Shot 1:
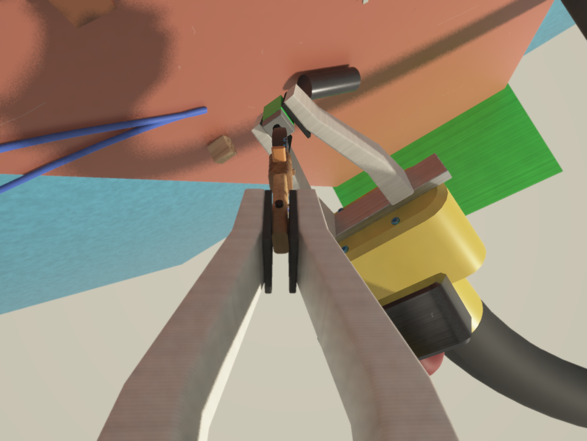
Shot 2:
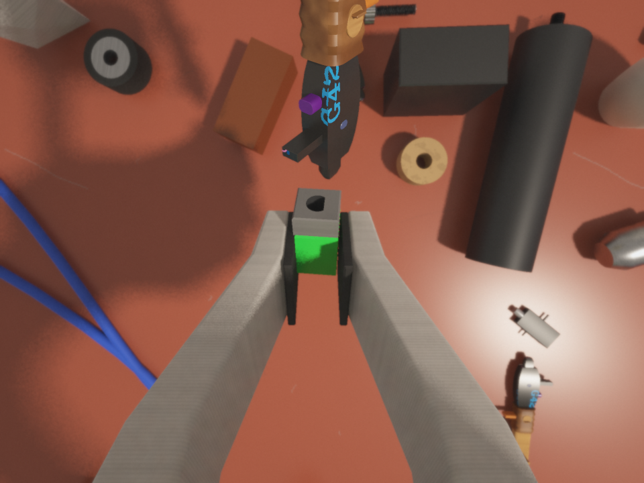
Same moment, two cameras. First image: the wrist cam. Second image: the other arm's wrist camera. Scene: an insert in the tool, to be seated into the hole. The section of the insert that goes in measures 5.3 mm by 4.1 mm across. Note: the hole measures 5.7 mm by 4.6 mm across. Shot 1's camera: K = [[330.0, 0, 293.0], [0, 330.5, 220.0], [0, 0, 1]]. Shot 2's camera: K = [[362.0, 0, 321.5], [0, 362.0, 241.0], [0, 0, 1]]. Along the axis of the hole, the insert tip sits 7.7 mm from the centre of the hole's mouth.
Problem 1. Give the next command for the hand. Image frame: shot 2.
Turn the insert 31 deg anticlockwise, as seen from its back end. Shift the insert 3.0 mm to the left and 1.8 mm nearer to the camera. Then guide it straight in.
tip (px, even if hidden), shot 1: (280, 130)
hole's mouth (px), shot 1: (278, 129)
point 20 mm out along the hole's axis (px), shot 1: (278, 150)
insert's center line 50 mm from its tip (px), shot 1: (280, 198)
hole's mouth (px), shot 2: (317, 203)
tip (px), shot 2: (329, 174)
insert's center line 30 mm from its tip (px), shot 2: (332, 38)
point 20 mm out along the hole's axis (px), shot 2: (316, 133)
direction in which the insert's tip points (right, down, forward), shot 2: [0.00, 0.64, 0.77]
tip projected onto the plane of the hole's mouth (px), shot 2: (329, 198)
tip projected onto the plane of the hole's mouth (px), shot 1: (280, 123)
